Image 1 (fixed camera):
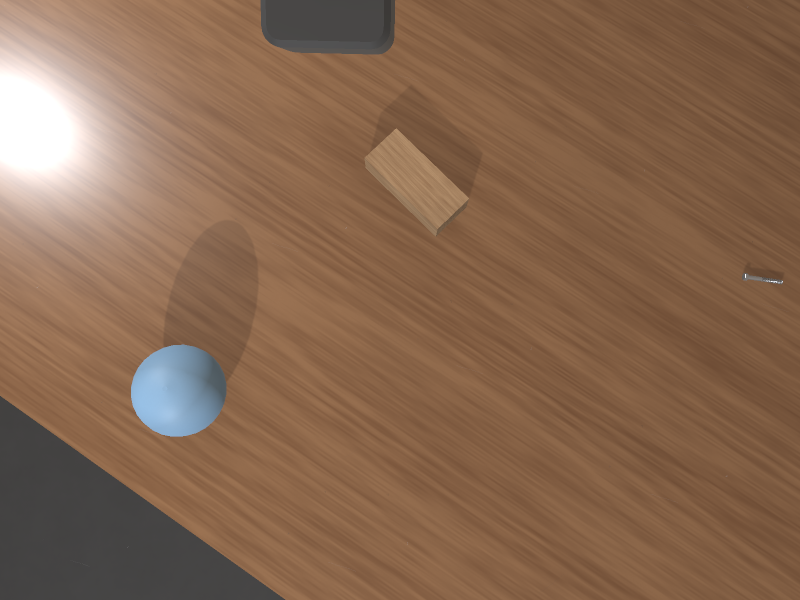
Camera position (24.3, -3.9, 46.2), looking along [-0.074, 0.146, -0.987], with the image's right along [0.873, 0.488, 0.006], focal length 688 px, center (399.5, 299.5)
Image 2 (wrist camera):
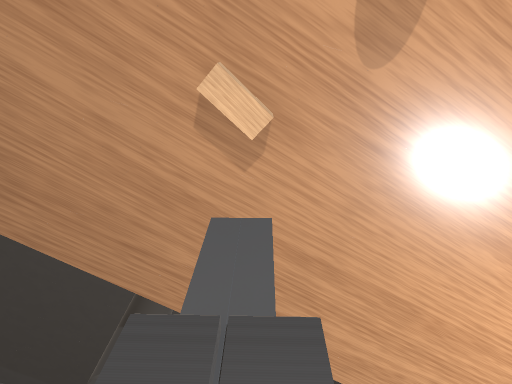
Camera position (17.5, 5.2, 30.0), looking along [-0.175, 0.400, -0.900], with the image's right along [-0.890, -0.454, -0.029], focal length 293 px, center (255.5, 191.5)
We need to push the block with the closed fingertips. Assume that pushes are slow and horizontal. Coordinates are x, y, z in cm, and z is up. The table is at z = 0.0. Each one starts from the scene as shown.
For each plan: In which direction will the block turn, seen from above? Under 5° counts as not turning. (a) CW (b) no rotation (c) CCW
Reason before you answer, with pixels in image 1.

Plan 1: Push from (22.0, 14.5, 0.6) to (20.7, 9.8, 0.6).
Center of mass: (416, 182)
Path: (496, 164) to (447, 211)
Looking along the push, its line passes 2.9 cm left of the center of mass.
Pushing on the left turns it clockwise.
Answer: a

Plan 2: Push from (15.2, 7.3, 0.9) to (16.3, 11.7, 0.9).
Center of mass: (416, 182)
Path: (360, 203) to (404, 157)
Looking along the push, its line passes 1.8 cm left of the center of mass.
Pushing on the left turns it clockwise.
Answer: a
